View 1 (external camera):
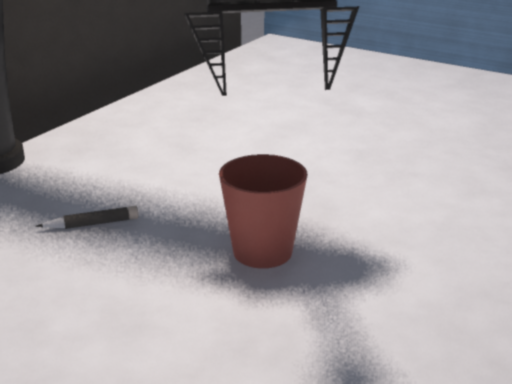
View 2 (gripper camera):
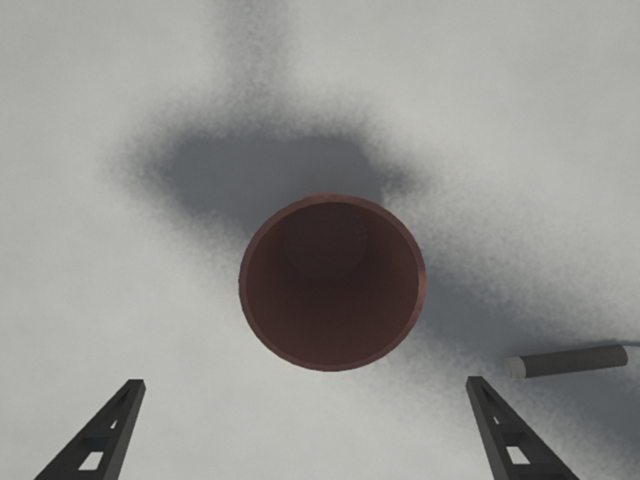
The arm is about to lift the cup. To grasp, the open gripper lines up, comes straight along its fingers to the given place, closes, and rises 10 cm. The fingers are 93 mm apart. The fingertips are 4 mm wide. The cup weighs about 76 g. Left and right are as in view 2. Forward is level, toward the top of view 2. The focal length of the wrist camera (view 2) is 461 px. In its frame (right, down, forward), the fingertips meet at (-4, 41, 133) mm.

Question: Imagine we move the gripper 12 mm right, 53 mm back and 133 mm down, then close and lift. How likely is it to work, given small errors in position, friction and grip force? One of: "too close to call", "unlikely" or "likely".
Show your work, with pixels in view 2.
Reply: Open fingertips: (249, 340) and (404, 339)
Their height above the table: 41 mm
Way in: clear.
Between the pads: nothing. They close 14 mm to the side of it.
Answer: unlikely

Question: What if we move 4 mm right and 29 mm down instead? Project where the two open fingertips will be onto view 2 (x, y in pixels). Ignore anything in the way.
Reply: (183, 337) and (448, 336)

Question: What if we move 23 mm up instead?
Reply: (111, 438) and (498, 433)
